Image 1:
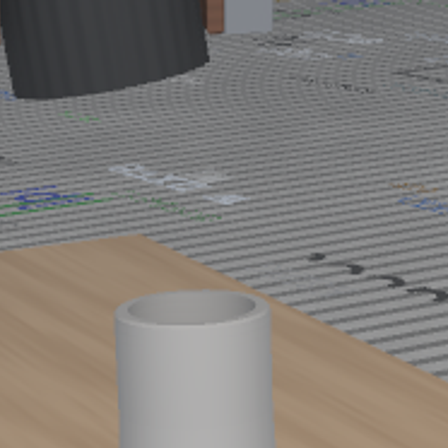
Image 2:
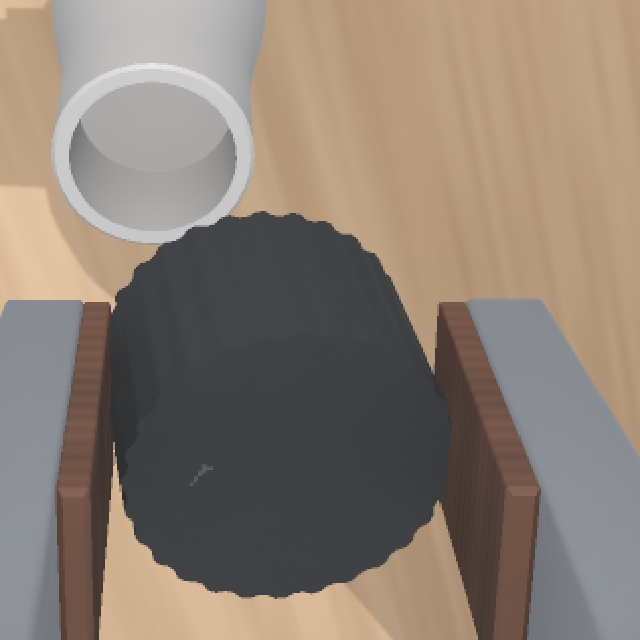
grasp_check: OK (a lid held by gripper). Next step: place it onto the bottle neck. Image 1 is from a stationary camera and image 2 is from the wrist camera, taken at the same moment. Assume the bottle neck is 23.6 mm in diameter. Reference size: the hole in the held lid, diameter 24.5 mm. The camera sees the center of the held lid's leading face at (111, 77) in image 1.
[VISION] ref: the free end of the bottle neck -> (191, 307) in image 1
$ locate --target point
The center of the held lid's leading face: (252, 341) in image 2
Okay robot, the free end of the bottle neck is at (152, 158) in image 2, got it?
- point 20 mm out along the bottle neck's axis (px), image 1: (186, 174)
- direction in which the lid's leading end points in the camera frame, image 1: [0.18, 0.93, 0.32]
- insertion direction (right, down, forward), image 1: [0.05, 0.94, 0.34]
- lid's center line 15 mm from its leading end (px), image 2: (281, 440)
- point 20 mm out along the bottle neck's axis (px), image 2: (148, 246)
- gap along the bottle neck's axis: 34.5 mm
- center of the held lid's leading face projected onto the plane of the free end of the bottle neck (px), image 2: (241, 173)
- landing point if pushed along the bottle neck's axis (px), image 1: (122, 308)
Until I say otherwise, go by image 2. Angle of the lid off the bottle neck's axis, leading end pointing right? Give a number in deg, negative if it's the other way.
-8
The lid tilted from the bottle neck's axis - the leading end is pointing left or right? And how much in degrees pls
left, 8°
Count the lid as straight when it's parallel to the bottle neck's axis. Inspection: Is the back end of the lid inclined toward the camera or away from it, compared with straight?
The back end is inclined 2° away from the camera.
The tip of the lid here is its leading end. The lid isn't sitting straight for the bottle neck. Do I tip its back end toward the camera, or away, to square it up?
Toward
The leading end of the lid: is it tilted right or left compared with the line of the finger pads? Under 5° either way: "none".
left
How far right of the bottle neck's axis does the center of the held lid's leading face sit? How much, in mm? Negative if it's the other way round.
10.3
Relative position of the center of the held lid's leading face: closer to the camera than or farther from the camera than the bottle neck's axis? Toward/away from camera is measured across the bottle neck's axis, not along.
farther
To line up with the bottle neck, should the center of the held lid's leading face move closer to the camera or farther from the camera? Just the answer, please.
closer
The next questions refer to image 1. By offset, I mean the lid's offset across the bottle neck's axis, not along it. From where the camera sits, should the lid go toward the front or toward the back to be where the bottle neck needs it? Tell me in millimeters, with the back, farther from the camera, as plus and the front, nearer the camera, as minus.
-0.9 mm
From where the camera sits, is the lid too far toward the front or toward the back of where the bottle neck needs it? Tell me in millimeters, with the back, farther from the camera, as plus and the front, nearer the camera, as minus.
+0.9 mm
